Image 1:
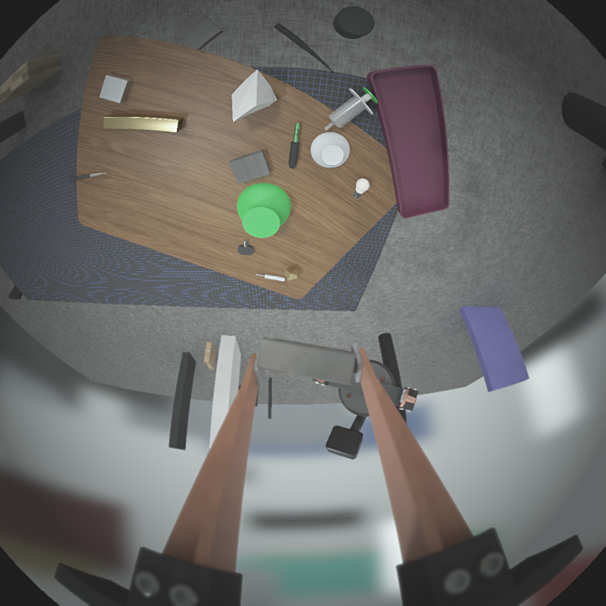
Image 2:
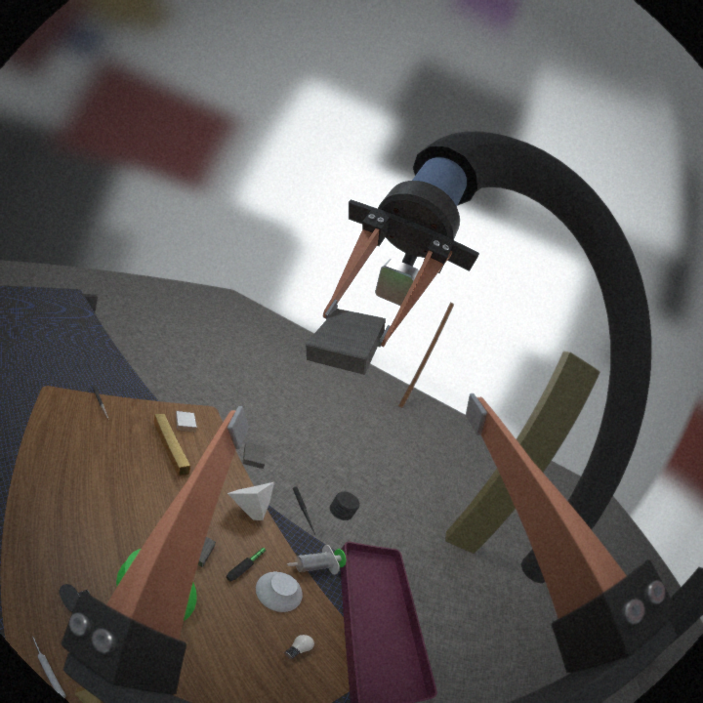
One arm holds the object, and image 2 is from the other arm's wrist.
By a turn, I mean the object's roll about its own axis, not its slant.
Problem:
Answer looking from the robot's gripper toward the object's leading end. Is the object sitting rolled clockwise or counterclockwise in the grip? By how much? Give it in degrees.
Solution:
13 degrees clockwise

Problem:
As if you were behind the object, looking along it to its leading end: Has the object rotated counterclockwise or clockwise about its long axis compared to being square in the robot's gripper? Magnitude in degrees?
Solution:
13 degrees clockwise
